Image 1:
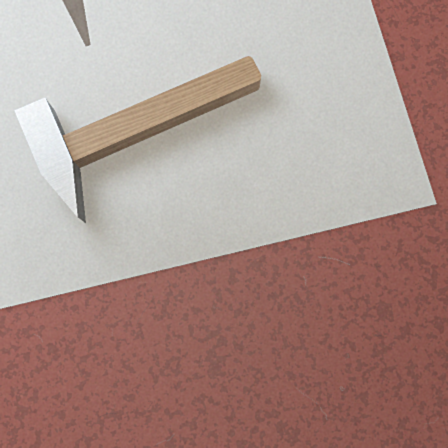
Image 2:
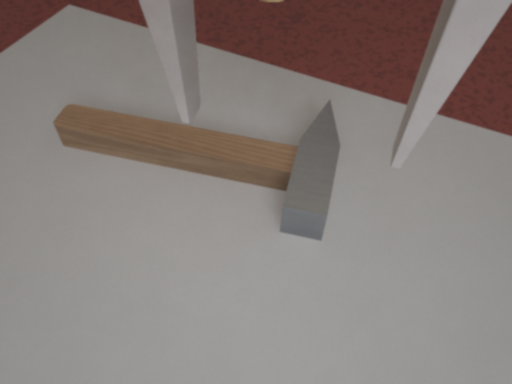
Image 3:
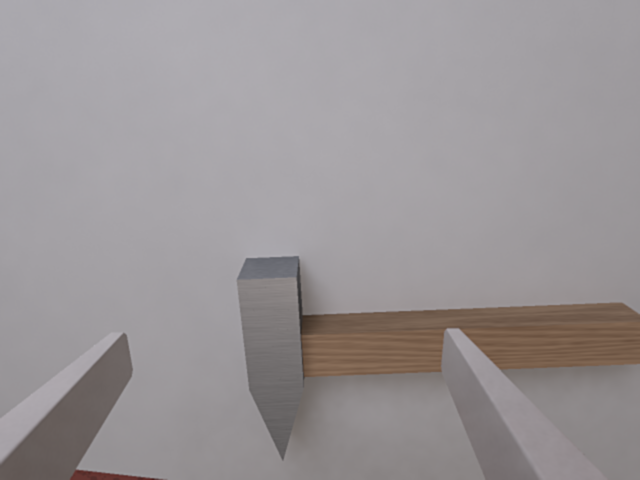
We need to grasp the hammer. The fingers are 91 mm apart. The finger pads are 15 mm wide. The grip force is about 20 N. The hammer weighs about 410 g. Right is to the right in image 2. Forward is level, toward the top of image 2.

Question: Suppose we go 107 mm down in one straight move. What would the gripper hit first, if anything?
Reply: The table
